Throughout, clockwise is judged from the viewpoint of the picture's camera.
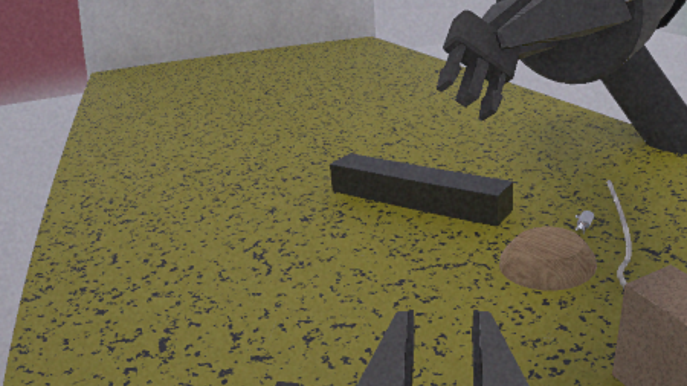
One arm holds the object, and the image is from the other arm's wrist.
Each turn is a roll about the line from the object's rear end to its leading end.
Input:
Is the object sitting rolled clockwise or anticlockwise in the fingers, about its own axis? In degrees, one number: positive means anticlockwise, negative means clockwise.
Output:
16

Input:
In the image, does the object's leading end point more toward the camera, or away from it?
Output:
toward
